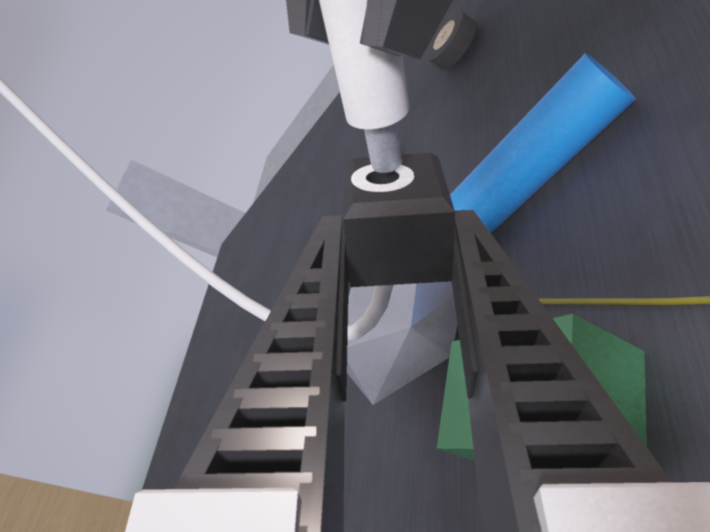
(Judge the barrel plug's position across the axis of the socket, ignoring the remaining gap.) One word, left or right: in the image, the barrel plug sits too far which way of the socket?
right

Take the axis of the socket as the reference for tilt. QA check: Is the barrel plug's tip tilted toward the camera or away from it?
The tip is tilted 8° away from the camera.

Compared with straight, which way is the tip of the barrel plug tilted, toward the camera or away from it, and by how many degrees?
Away from the camera, 8°

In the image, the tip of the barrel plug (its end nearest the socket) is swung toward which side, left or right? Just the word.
right

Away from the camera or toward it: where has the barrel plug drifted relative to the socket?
Away from it
